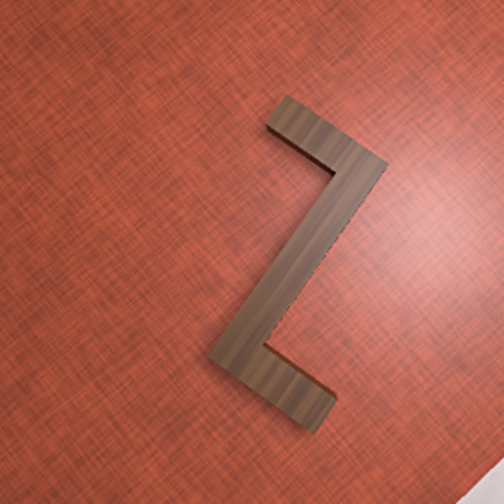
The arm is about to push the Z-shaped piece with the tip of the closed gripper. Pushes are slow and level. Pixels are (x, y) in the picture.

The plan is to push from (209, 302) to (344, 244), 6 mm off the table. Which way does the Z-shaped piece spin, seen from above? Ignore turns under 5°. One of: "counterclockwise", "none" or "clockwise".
counterclockwise
